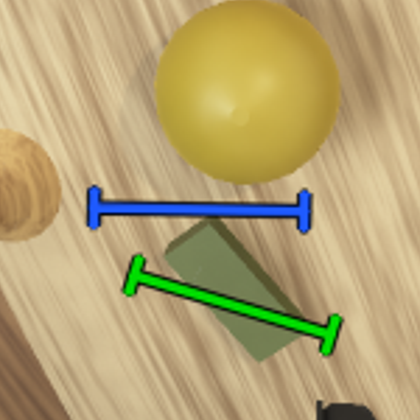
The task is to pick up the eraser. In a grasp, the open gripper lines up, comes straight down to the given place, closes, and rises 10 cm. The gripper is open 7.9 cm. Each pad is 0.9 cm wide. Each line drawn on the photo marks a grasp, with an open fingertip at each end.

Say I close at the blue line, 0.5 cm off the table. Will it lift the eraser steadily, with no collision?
No
